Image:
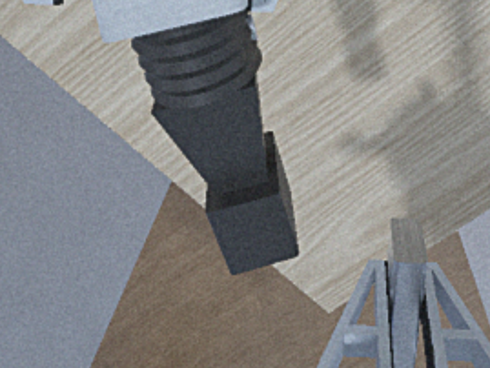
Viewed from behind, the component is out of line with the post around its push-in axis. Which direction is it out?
Counterclockwise
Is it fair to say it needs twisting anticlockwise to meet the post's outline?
No
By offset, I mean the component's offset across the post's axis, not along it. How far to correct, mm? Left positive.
-32.4 mm
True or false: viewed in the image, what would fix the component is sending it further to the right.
True
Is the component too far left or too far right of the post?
left
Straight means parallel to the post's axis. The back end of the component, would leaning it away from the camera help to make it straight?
Yes
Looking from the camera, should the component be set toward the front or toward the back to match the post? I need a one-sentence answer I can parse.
It should be set toward the back.
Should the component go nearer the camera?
No
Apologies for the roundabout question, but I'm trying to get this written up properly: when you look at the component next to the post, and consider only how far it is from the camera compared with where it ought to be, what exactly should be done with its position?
Move it farther from the camera
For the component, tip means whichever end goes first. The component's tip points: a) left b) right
b
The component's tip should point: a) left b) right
a
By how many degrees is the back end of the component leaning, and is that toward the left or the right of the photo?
13.3°, toward the left.
